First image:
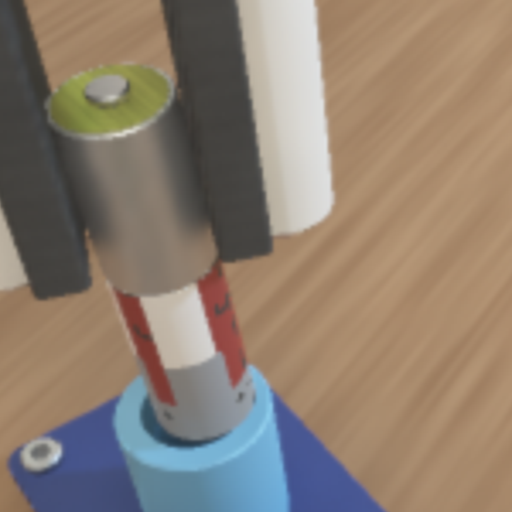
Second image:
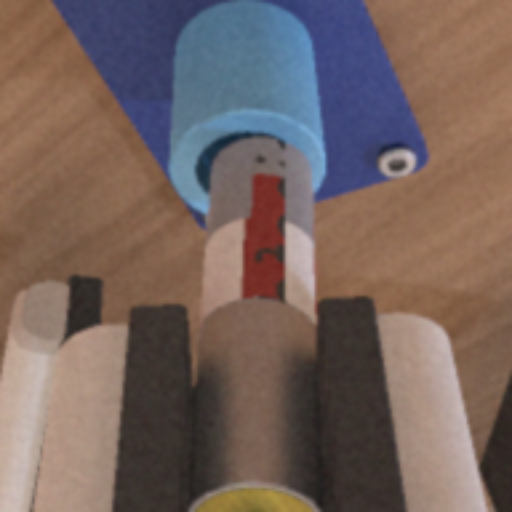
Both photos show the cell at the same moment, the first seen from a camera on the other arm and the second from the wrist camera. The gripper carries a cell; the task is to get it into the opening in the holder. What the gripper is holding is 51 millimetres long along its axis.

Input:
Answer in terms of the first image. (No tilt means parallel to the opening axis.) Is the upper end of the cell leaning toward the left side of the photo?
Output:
Yes

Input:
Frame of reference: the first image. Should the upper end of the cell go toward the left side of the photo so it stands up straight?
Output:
No

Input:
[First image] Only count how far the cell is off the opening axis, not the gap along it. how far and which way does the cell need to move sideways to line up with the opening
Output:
2.0 mm left

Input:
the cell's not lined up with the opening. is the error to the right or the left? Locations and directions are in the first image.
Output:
to the right

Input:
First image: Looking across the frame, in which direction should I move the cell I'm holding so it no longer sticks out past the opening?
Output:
To the left.
